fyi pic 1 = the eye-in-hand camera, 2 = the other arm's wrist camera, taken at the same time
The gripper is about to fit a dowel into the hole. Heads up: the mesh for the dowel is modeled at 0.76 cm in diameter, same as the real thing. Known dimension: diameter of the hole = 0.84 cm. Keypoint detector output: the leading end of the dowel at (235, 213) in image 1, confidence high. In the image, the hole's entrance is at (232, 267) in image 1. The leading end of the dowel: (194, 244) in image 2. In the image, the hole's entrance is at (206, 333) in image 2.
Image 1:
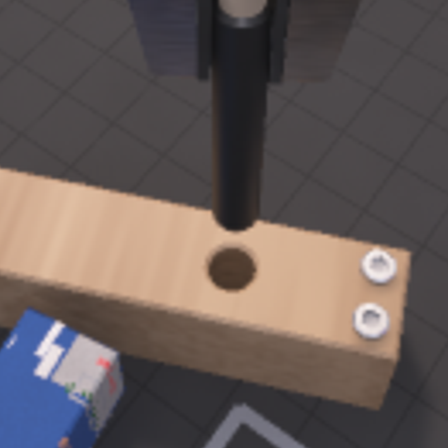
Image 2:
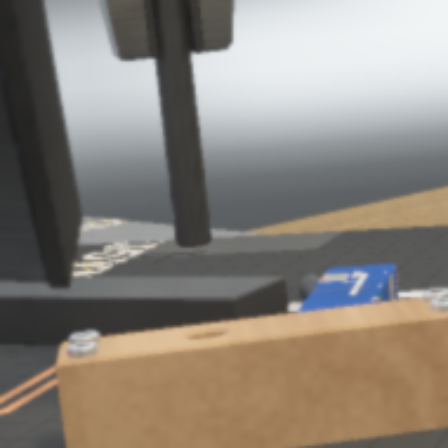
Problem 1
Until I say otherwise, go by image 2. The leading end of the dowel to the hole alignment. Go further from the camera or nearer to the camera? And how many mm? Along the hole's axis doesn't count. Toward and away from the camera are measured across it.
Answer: 0.0 mm
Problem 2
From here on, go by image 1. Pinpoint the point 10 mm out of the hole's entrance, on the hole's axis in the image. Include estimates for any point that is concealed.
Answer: (233, 239)
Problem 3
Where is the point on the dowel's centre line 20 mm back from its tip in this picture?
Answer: (237, 144)
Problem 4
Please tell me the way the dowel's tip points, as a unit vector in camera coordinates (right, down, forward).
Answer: [-0.02, 0.62, 0.79]
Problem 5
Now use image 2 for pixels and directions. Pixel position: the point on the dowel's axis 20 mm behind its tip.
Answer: (183, 148)
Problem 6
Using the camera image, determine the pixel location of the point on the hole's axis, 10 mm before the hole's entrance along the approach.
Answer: (200, 286)
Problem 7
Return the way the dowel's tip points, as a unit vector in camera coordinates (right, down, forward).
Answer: [0.09, 0.98, 0.18]
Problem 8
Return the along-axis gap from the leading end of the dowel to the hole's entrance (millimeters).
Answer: 18.8
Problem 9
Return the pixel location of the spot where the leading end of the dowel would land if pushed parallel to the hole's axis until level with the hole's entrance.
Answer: (205, 333)
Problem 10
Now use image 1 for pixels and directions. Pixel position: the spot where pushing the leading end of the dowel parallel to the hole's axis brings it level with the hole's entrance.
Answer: (233, 267)
